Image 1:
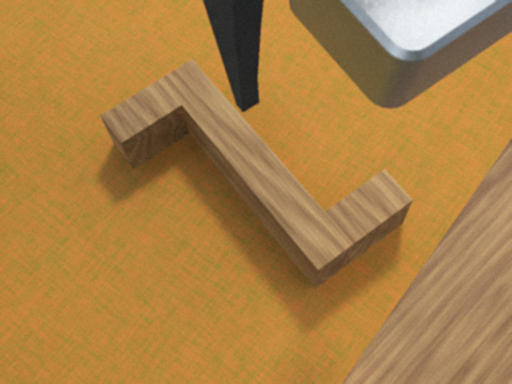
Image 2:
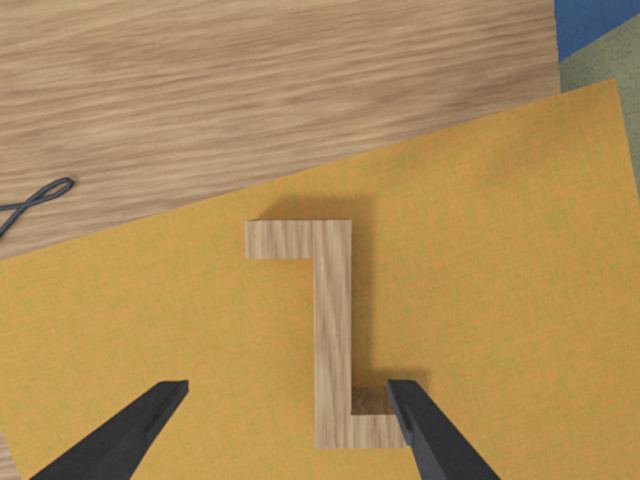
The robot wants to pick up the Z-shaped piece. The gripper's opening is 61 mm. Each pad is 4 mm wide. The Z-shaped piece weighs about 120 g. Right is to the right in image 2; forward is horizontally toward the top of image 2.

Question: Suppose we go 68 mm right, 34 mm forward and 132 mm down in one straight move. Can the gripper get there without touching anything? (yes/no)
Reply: no
